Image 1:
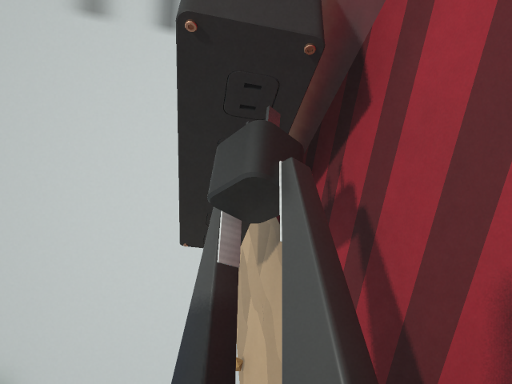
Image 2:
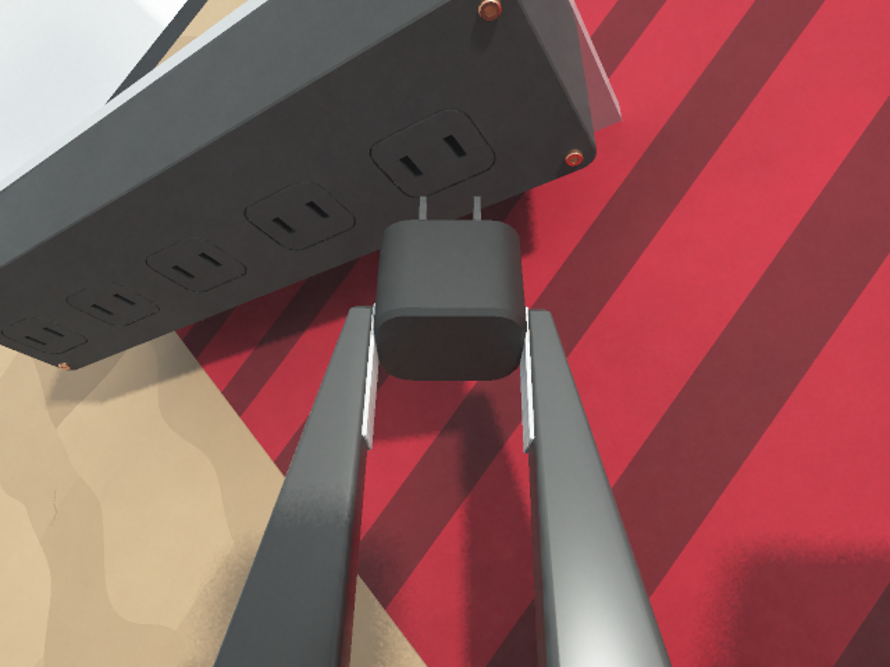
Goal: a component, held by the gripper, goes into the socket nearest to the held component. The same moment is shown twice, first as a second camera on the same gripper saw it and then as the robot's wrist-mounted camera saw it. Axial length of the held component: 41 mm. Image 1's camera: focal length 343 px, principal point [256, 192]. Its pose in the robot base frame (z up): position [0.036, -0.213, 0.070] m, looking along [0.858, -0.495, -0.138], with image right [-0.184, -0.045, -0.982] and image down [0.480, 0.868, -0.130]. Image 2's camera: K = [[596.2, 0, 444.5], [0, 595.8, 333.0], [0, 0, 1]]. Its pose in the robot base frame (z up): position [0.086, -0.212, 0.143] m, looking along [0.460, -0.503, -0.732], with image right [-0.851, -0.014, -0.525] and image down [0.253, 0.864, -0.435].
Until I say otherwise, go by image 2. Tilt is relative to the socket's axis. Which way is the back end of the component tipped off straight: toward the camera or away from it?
The back end is tipped toward the camera.
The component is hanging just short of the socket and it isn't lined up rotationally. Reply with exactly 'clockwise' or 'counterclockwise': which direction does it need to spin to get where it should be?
counterclockwise
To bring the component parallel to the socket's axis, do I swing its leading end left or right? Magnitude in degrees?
0°
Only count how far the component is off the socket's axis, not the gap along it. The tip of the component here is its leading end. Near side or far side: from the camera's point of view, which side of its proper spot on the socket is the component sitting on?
Far side
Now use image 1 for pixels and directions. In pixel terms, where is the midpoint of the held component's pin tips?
[262, 117]
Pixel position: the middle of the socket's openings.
[250, 97]
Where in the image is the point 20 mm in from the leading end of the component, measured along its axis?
[259, 155]
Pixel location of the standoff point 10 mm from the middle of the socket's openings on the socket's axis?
[248, 114]
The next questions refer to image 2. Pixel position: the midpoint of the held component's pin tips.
[449, 205]
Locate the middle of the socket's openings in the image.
[432, 157]
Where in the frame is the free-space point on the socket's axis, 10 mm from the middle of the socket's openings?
[431, 187]
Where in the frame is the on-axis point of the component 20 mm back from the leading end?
[449, 269]
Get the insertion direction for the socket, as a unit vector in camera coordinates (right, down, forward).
[0.01, -0.86, 0.50]
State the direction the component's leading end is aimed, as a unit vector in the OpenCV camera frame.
[0.00, -0.83, 0.56]
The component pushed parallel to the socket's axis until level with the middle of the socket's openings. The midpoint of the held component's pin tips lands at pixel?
[450, 170]
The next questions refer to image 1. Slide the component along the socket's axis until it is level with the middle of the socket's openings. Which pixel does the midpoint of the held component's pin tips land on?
[263, 97]
